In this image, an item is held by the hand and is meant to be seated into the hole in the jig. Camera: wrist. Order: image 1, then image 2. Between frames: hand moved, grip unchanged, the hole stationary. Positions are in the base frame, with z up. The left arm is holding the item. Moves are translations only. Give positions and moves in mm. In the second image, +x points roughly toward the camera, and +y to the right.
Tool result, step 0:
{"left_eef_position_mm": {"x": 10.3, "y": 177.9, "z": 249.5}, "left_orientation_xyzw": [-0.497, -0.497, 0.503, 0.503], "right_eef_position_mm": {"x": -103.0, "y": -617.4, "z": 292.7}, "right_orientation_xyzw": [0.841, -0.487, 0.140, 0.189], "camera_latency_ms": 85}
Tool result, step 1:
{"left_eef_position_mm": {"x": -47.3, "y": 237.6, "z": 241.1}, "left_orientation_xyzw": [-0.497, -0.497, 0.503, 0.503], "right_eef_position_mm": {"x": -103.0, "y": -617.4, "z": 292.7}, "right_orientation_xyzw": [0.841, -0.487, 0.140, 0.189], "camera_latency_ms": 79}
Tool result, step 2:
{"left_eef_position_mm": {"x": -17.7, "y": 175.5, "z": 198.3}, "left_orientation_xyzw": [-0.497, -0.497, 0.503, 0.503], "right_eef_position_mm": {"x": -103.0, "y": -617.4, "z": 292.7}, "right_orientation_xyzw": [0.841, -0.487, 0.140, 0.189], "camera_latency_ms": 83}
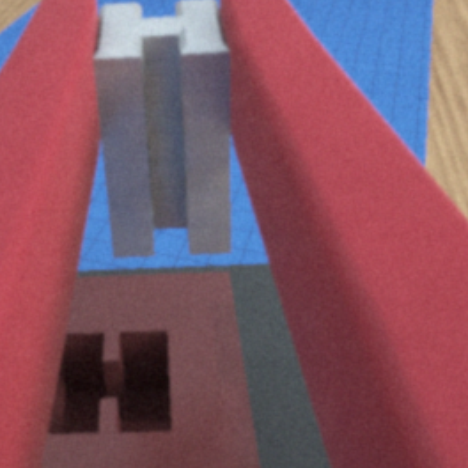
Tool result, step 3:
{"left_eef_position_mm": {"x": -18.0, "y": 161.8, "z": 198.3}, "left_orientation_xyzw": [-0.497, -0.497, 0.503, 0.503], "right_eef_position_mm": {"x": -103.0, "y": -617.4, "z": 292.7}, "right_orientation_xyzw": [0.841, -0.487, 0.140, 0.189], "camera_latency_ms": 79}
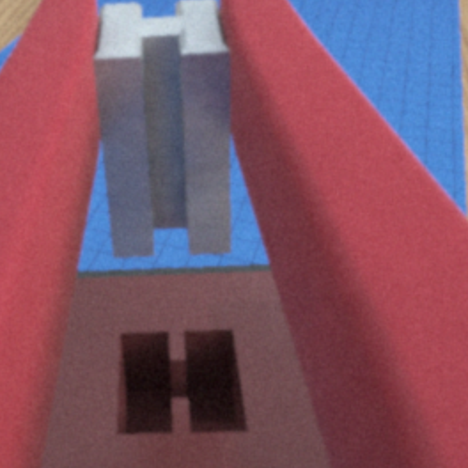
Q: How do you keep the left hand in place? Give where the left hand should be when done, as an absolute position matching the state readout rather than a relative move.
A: {"x": -18.0, "y": 161.8, "z": 198.3}
